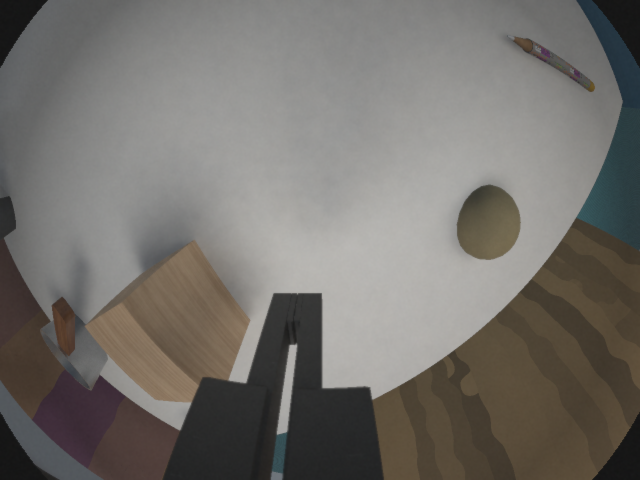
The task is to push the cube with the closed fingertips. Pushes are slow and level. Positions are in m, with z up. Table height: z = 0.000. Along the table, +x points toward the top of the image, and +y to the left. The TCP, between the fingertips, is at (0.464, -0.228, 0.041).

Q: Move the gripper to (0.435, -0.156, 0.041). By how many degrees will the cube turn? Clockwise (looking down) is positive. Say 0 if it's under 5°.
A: 0
